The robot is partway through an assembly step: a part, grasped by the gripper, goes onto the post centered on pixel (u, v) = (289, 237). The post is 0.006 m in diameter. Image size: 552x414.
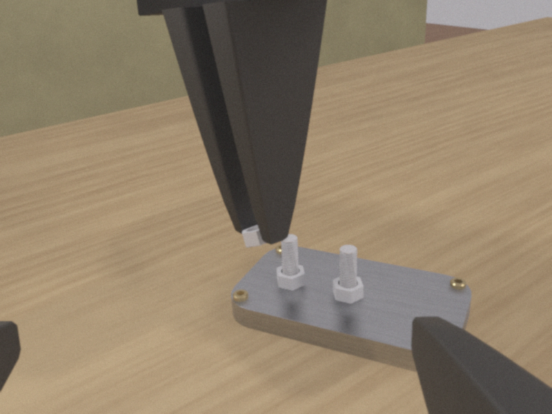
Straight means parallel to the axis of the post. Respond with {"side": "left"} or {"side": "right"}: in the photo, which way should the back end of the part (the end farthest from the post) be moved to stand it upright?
{"side": "right"}
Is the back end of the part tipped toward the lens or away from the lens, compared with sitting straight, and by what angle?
Away from the lens, 17°
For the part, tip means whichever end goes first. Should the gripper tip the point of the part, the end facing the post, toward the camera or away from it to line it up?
Away from it
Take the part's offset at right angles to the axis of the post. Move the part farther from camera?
Yes
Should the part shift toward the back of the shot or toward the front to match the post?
Toward the back
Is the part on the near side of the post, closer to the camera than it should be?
Yes
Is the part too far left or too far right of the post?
left
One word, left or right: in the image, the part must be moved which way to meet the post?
right
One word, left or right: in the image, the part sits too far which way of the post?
left
